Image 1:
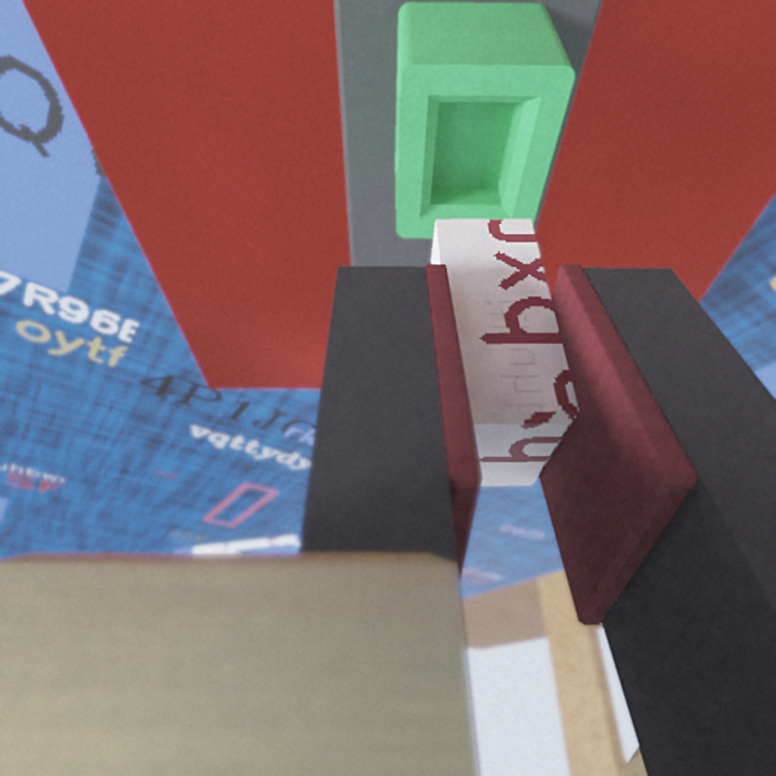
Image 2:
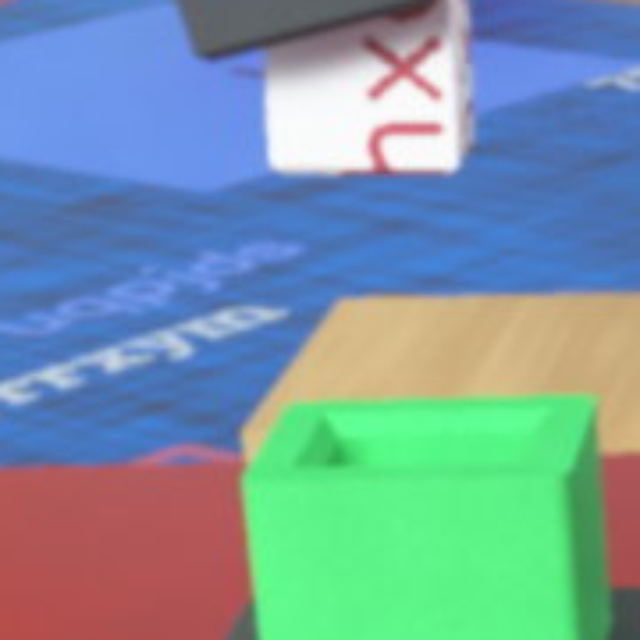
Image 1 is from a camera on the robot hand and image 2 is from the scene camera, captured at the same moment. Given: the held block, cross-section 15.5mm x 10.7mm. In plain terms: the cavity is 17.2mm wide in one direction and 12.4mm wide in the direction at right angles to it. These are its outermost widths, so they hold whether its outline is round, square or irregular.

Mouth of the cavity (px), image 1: (474, 164)
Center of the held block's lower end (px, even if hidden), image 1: (472, 265)
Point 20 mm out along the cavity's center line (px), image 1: (488, 249)
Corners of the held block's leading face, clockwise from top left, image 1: (441, 220), (521, 220), (498, 303), (431, 303)
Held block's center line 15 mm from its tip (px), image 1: (487, 362)
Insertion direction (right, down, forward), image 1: [0.00, -0.82, 0.57]
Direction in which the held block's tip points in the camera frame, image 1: [-0.02, -0.84, 0.54]
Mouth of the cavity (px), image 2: (423, 437)
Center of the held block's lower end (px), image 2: (374, 161)
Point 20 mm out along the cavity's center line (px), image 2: (403, 212)
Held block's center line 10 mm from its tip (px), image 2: (367, 41)
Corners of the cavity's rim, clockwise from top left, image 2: (339, 418), (529, 413), (511, 456), (315, 461)
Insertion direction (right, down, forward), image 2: [0.04, 0.90, 0.43]
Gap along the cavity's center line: 25 mm
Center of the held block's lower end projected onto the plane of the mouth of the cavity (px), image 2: (400, 447)
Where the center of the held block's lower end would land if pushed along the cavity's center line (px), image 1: (457, 154)
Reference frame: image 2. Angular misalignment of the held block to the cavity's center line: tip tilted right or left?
Left
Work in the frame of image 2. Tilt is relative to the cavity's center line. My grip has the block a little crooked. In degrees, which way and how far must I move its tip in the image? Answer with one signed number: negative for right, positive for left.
-2°
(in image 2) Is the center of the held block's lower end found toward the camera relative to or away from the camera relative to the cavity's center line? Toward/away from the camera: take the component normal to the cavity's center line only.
Toward
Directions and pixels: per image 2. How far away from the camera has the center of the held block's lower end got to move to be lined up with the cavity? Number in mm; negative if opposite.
3
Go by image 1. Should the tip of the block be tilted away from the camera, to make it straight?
Yes
